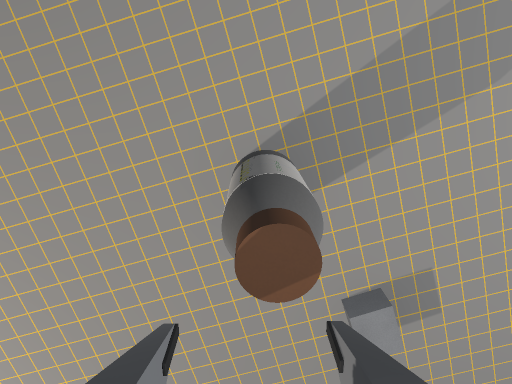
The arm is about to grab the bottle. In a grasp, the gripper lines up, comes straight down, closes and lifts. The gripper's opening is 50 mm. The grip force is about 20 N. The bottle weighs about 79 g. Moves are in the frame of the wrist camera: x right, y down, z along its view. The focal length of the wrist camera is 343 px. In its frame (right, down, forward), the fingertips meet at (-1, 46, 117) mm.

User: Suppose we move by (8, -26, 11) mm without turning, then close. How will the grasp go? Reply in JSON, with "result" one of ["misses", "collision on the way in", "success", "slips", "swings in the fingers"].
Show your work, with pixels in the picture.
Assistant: Open fingertips: (206, 247) and (340, 245)
Their height above the table: 81 mm
Way in: clear.
The fingers overlap it by 19 mm from their tips.
Width at the pads: 28 mm
Once gripped, the pads press on it about 25° from head-on.
Weight: about 79 g
Center of mass: (269, 208), 2 mm horizontally from the middle of where it's gripped
The pads can hold that.
Answer: {"result": "success"}

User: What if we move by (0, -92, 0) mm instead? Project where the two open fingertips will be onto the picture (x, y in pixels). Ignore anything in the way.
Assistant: (179, 57) and (326, 56)

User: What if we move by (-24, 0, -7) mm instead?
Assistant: (98, 336) and (254, 334)

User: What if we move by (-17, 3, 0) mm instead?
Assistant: (127, 338) and (275, 336)

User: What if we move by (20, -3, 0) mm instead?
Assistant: (238, 318) and (384, 315)

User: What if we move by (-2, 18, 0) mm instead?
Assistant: (172, 382) and (319, 379)

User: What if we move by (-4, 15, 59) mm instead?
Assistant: (196, 313) and (294, 311)

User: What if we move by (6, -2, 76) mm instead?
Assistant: (219, 271) and (309, 270)
